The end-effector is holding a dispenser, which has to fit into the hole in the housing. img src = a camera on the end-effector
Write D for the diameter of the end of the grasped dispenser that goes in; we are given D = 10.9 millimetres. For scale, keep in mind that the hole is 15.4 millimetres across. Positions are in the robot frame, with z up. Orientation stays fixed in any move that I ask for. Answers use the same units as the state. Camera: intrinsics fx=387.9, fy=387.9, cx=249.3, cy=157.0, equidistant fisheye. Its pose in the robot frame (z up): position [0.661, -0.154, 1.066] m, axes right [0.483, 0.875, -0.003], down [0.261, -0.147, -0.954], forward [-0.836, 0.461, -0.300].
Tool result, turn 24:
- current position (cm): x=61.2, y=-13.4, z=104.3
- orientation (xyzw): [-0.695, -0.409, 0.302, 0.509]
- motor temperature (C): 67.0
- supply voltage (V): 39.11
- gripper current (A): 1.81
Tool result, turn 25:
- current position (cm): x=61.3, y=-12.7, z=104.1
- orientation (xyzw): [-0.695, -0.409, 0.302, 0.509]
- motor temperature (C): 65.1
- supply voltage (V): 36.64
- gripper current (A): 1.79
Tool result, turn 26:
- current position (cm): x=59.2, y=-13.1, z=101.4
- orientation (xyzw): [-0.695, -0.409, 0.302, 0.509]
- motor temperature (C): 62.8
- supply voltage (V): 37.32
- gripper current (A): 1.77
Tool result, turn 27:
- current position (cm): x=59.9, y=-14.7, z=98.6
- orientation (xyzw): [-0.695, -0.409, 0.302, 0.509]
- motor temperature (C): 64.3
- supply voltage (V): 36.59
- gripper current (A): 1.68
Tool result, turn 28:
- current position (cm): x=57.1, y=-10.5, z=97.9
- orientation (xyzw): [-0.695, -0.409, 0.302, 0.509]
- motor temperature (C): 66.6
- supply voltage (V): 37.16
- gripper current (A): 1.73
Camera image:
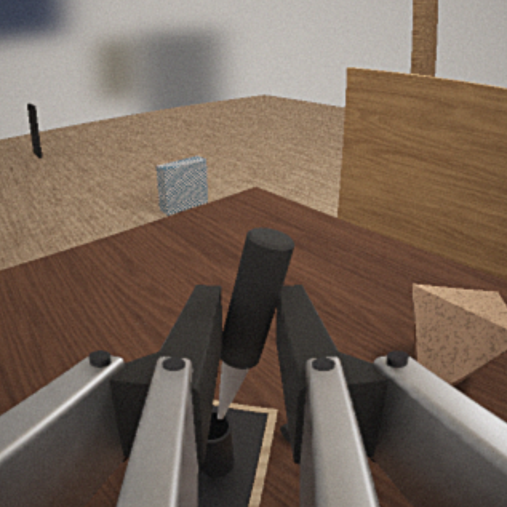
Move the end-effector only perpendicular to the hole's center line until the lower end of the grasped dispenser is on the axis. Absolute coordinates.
x=56.2, y=-10.6, z=97.9
